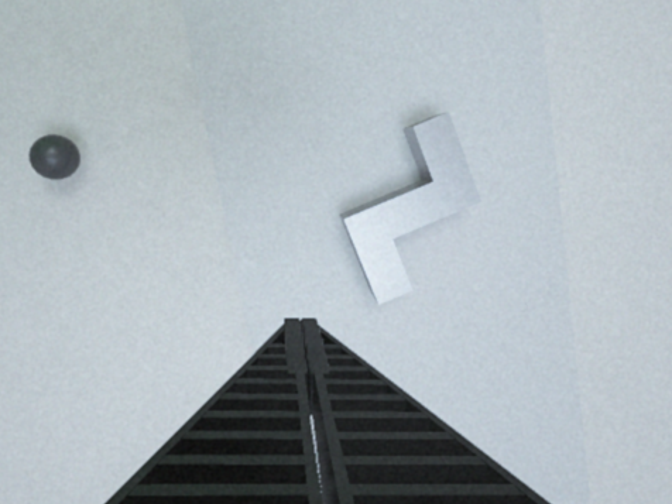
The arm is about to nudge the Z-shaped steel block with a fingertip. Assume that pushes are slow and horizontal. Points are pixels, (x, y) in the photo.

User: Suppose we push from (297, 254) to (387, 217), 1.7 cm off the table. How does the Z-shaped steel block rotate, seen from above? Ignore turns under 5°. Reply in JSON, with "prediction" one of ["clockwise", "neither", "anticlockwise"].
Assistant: {"prediction": "neither"}
